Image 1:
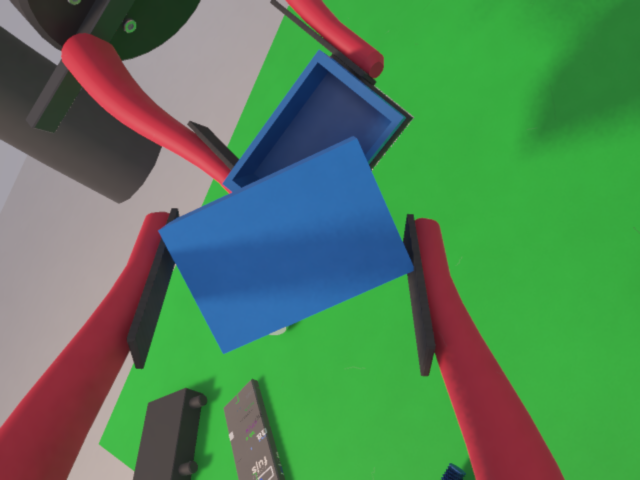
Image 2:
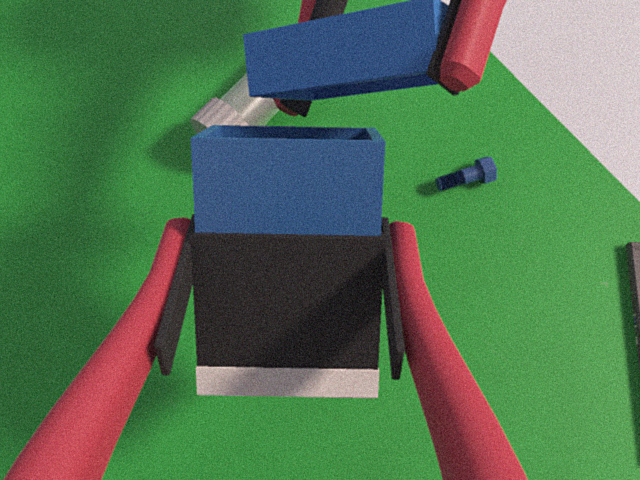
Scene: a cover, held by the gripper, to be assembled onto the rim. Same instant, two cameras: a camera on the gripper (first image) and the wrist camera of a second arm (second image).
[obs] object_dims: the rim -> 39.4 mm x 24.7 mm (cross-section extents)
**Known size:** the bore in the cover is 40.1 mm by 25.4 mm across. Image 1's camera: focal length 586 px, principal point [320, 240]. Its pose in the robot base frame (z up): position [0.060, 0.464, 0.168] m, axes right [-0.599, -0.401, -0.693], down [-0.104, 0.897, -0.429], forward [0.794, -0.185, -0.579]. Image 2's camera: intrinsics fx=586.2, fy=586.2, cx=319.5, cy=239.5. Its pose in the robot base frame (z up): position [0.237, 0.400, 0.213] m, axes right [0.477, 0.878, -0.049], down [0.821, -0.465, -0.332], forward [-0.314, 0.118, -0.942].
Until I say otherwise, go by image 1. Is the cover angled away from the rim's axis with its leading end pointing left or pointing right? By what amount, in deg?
Left, 10°
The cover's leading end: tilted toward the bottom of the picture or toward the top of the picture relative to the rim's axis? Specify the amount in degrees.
0°
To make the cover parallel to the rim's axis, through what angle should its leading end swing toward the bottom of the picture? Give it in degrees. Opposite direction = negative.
0
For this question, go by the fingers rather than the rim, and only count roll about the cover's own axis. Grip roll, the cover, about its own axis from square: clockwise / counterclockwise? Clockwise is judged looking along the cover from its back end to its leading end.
Counterclockwise
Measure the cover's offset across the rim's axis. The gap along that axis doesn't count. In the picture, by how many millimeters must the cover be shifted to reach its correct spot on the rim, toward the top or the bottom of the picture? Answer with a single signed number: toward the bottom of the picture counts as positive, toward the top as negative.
-18.7 mm
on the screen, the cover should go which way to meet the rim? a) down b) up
b
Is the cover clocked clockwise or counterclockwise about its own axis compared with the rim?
Clockwise
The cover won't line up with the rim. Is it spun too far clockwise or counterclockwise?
It's spun 27° too far clockwise.
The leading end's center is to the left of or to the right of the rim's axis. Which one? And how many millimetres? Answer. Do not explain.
Left, 2.5 mm
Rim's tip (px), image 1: [309, 151]
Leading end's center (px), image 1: [290, 236]
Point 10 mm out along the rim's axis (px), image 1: [300, 154]
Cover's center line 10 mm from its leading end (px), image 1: [288, 246]
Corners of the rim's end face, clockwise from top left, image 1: [318, 49], [403, 117], [300, 247], [221, 183]
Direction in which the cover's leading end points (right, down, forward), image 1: [0.00, -0.21, 0.98]
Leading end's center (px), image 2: [363, 88]
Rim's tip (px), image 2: [291, 132]
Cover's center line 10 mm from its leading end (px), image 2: [360, 44]
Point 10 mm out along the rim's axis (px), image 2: [291, 85]
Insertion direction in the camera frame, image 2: [-0.02, 0.95, 0.30]
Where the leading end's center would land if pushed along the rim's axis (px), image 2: [361, 128]
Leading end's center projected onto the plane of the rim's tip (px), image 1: [299, 229]
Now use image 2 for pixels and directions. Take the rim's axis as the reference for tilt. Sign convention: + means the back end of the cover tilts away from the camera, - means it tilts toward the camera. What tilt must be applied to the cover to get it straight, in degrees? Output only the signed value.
-8
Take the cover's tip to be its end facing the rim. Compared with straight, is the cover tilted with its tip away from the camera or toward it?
It's tilted with its tip toward the camera.
